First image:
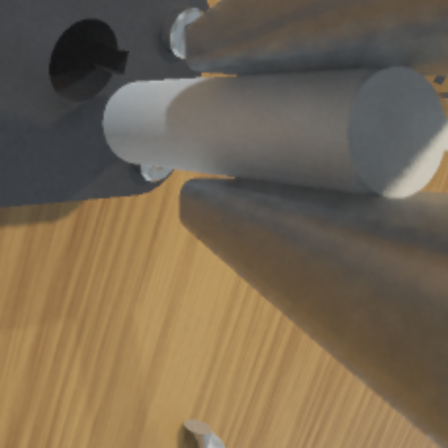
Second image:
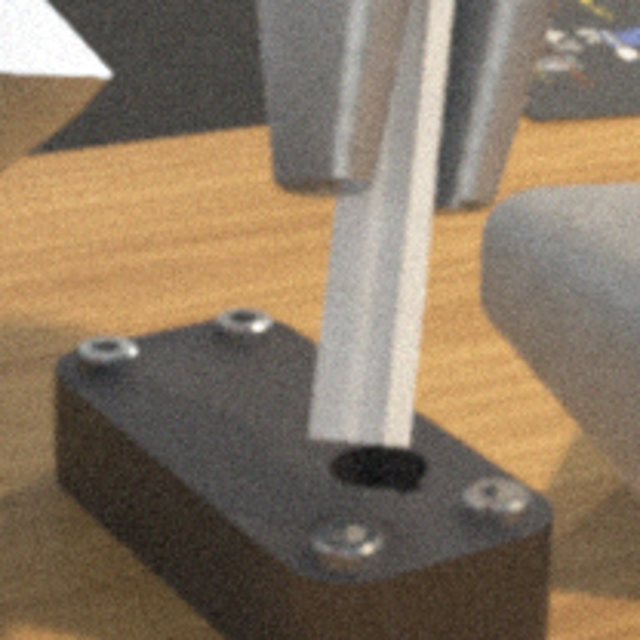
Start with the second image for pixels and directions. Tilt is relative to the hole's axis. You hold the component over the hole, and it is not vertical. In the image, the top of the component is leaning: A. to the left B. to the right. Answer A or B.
B
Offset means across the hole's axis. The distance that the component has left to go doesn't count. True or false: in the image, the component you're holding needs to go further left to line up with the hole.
False
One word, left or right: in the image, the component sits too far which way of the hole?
left
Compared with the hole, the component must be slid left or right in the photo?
Right
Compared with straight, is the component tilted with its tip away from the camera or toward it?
It's tilted with its tip toward the camera.
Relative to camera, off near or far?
Near
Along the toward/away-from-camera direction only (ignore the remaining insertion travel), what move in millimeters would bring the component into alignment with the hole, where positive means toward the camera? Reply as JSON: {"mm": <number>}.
{"mm": -7.1}
